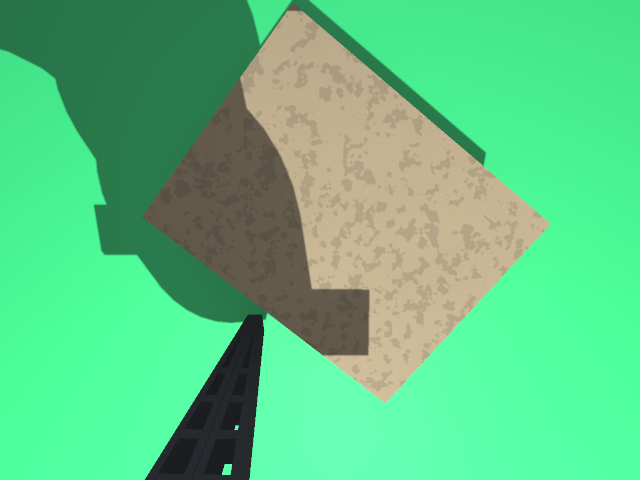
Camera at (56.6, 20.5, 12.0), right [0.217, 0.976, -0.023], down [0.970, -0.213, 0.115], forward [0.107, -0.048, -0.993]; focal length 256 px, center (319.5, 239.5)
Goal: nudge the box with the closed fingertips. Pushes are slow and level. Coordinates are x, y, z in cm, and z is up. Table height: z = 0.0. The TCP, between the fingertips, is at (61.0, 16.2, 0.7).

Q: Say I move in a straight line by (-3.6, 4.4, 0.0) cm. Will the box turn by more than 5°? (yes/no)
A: no

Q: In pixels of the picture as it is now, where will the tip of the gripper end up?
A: (330, 226)

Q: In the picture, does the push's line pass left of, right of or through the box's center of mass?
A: Through it
